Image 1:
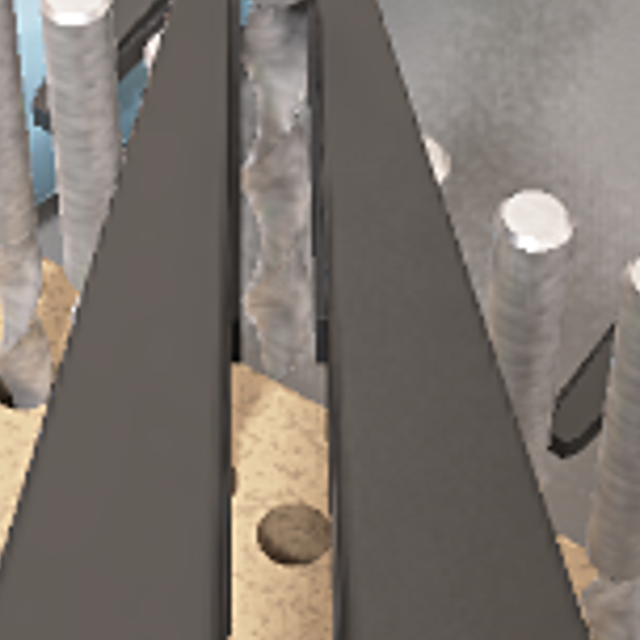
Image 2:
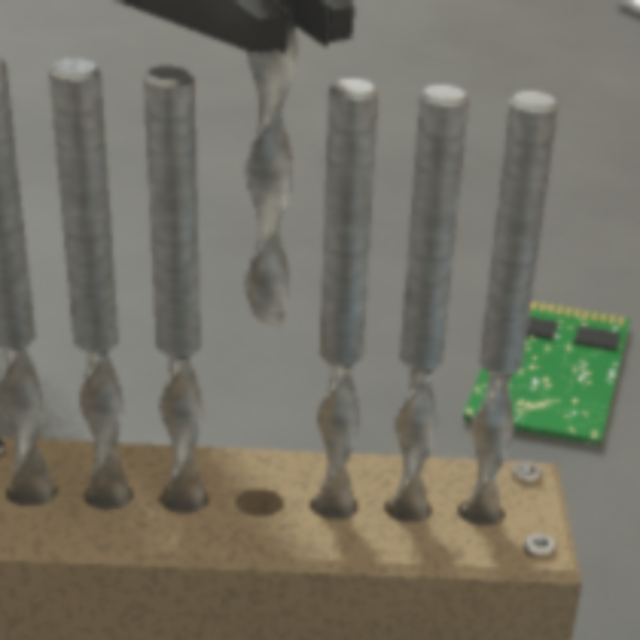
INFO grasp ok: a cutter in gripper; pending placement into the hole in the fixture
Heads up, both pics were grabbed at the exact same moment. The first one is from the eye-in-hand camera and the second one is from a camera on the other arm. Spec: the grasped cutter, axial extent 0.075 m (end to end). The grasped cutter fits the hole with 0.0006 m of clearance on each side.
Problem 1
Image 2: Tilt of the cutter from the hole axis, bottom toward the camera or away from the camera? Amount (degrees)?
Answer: away, 1 degree
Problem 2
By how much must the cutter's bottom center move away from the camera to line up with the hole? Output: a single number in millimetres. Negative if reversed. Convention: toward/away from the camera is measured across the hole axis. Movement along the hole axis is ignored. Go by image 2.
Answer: -1.5
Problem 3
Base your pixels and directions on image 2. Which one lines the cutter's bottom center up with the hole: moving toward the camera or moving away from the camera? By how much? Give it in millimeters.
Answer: toward, 1.5 mm
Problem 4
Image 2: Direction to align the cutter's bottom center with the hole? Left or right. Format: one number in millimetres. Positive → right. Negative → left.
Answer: -0.8
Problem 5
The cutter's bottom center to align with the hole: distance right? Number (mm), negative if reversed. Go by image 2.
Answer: -0.8
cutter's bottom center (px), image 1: x=277, y=355
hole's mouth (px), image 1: x=294, y=534
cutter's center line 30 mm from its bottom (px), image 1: x=275, y=98
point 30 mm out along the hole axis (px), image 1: x=294, y=323
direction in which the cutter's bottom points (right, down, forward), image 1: [0.01, 0.74, 0.67]
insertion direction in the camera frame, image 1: [0.01, 0.73, 0.68]
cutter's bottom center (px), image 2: x=266, y=317
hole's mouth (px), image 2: x=259, y=502
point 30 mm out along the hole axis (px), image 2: x=260, y=299
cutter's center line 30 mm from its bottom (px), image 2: x=270, y=72
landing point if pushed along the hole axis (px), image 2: x=265, y=496
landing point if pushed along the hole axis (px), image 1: x=278, y=542
